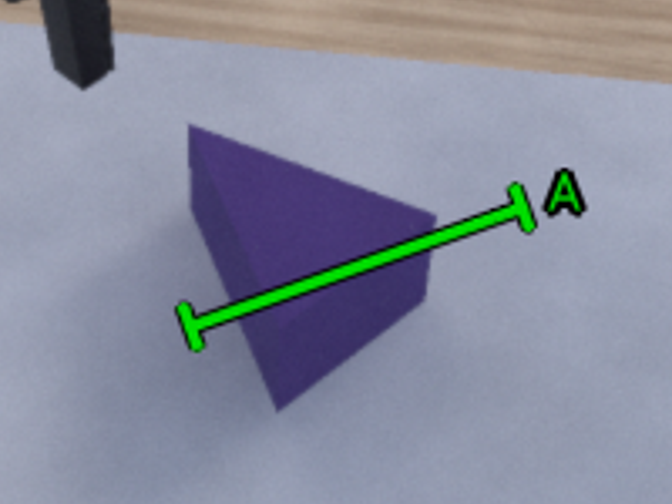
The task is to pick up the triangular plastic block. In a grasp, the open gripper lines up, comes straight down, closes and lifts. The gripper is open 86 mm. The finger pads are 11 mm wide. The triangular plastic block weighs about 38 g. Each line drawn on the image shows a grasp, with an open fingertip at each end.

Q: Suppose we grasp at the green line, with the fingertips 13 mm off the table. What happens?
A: It's held firmly, and lifts cleanly.
